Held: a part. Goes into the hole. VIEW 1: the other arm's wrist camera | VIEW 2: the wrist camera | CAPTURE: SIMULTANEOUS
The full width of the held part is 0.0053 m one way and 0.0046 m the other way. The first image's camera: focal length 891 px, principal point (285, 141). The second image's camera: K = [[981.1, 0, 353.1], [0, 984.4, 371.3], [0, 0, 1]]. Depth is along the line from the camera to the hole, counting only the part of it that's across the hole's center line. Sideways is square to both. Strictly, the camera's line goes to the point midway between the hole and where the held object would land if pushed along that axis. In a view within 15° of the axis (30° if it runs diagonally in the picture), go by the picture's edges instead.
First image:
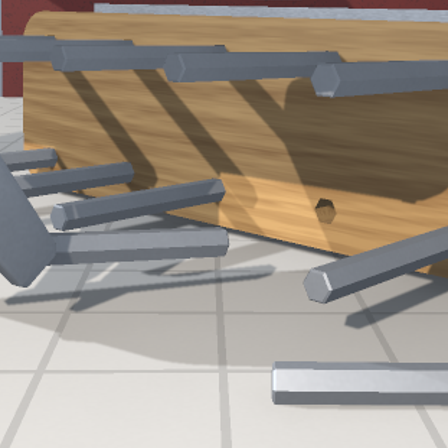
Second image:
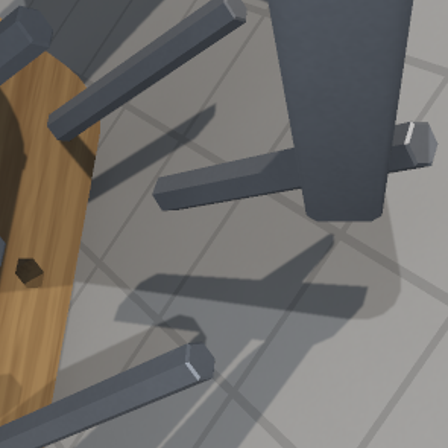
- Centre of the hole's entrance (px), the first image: (325, 211)
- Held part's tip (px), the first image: (223, 241)
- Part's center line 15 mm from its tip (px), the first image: (140, 245)
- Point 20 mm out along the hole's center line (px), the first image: (259, 226)
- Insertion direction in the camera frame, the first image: [0.64, -0.08, 0.77]
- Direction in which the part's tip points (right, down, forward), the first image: [0.87, 0.02, 0.50]
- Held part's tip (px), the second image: (166, 194)
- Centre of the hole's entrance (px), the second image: (29, 273)
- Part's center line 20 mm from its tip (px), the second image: (255, 176)
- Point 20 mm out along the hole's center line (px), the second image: (113, 224)
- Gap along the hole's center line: 30.3 mm
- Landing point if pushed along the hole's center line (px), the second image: (35, 269)
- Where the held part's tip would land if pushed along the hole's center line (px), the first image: (329, 215)
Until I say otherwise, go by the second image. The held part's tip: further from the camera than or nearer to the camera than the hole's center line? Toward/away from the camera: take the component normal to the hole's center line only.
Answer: Further
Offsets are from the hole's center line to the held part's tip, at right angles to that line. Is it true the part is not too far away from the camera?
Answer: No
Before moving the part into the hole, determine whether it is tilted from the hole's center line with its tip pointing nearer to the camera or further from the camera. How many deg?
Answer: 18.7° further
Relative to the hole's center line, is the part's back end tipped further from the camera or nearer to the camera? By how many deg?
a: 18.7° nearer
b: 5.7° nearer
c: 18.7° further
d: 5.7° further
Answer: a
